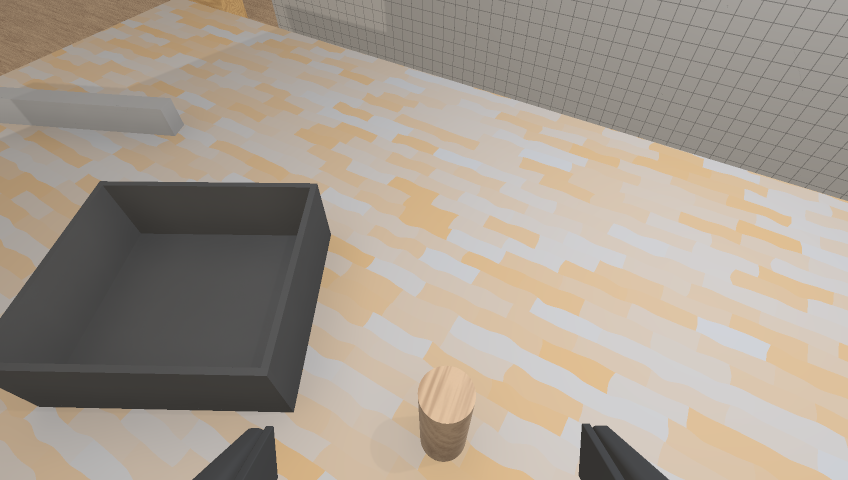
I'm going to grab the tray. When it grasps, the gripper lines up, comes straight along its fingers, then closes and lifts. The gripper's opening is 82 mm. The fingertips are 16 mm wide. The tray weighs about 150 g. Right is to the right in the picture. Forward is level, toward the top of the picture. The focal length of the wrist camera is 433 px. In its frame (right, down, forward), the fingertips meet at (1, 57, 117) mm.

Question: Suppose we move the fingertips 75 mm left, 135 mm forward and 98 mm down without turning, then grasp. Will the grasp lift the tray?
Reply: Yes
